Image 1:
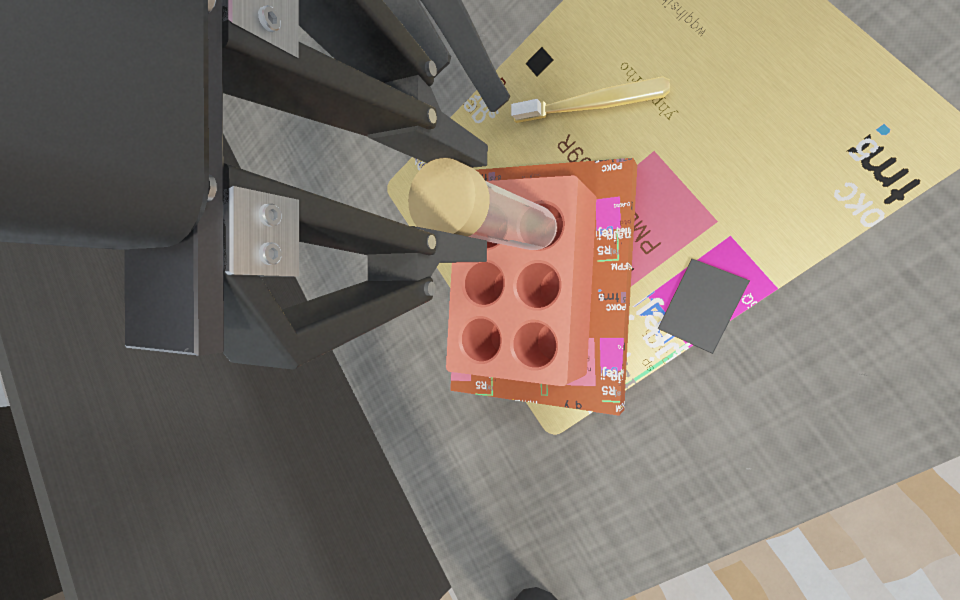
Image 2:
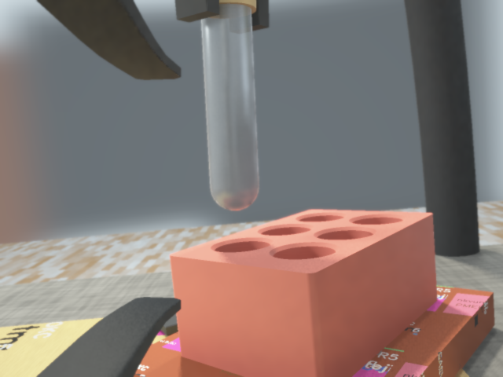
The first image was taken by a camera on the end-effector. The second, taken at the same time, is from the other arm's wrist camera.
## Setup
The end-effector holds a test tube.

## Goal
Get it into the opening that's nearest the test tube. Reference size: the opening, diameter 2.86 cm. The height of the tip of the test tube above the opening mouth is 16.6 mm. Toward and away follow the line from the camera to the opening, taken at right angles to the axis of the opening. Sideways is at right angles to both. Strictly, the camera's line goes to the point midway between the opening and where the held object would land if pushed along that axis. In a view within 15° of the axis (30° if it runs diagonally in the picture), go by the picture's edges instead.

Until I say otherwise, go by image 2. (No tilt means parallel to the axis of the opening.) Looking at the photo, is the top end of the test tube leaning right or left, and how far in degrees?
Right, 2.8°
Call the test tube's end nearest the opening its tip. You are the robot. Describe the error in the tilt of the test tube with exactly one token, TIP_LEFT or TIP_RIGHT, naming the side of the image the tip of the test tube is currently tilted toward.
TIP_LEFT
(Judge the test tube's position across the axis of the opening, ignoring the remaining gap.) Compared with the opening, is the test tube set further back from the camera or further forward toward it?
Further back
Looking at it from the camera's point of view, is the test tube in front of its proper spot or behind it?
behind
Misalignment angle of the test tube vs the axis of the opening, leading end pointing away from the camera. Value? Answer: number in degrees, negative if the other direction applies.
-0.7
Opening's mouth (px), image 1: (540, 225)
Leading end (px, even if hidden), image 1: (541, 230)
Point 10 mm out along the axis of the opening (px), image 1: (534, 222)
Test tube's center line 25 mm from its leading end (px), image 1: (525, 225)
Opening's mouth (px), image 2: (242, 244)
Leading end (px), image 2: (235, 209)
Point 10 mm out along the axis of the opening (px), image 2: (240, 225)
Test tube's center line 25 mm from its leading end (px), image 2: (233, 161)
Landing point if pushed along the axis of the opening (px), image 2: (238, 241)
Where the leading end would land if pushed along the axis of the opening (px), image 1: (550, 234)
